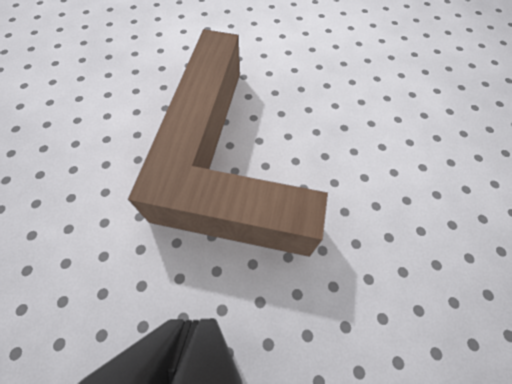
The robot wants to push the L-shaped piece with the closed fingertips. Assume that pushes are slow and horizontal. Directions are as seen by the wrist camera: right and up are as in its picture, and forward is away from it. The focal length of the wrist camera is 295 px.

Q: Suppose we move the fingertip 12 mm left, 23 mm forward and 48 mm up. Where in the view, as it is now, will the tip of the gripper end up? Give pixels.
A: (176, 194)

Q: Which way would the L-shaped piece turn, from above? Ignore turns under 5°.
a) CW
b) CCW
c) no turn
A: a

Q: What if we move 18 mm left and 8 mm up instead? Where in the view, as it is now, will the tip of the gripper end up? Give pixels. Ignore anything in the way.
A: (141, 307)
